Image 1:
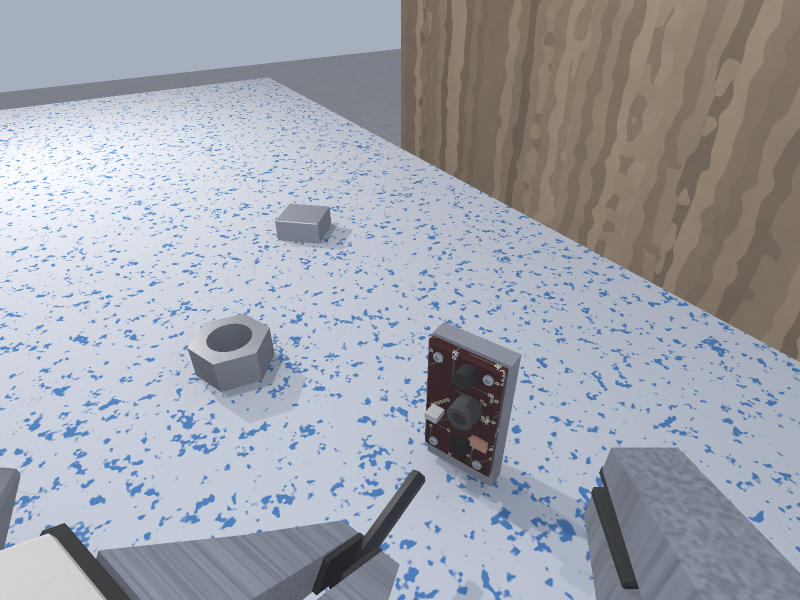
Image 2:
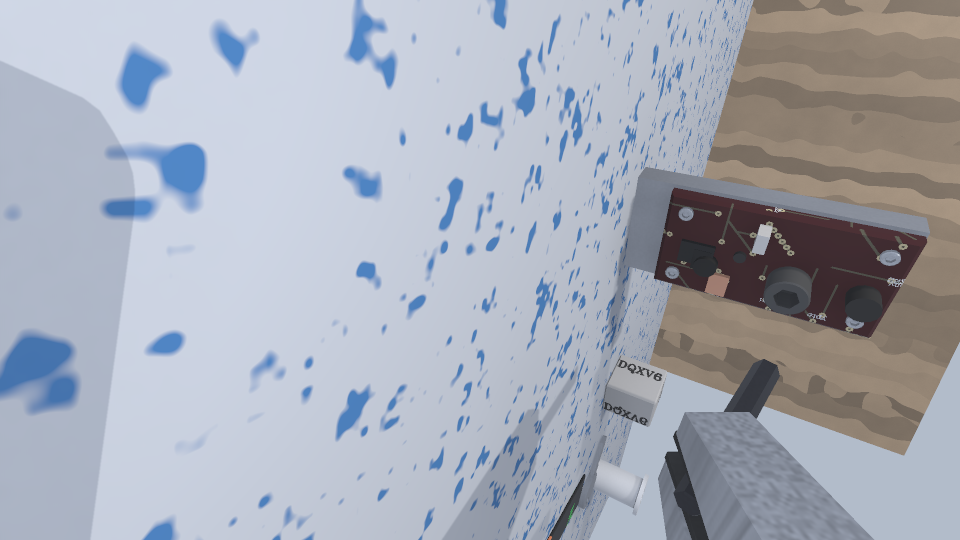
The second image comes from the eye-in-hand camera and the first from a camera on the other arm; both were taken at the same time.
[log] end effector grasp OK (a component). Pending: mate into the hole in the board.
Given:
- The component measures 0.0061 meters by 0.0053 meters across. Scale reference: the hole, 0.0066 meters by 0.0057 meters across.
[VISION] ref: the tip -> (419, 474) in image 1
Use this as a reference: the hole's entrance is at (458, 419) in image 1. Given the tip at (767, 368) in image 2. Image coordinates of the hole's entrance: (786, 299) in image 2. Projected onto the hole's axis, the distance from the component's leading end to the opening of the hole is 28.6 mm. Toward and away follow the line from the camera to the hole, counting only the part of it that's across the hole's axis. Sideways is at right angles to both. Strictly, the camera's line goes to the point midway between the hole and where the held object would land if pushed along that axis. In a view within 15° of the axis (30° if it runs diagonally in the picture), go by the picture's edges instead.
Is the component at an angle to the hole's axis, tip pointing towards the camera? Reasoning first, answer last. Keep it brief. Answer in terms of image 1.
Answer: If it were straight, the component would be seen about 61° from end-on
It's seen about 72° from end-on
Its tail end leans 72 - 61 = 11° away from the camera, so its tip points towards the camera
So: yes
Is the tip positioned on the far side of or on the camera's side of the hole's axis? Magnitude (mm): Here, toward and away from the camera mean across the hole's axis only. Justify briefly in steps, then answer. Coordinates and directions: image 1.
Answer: Image 1: tip at (419, 474), hole at (458, 419)
Image 2: tip at (767, 368), hole at (786, 299)
Let g be the gap along the axis, d the offset away from image 1's camera, and s the offset to the right in image 1
s ≈ 1.7 mm
In image 1 it looks 23.5 mm out along the axis: 0.8 g + 0.6 d = 23.5
In image 2 it looks 17.2 mm out along the axis: 0.58 g - 0.43 d + 0.7 s = 17.2
Solving: g = 28.5 mm, d = 1.2 mm
So: far side, 1.2 mm
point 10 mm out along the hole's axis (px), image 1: (444, 435)
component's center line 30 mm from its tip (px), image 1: (366, 549)
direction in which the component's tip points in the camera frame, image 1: [0.59, -0.62, 0.52]
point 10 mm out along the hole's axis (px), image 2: (782, 320)
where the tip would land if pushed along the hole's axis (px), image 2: (778, 300)
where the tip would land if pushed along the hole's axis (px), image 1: (460, 423)
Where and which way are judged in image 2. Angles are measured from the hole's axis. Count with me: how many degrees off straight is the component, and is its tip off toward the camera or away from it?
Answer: 3 degrees, away from the camera.
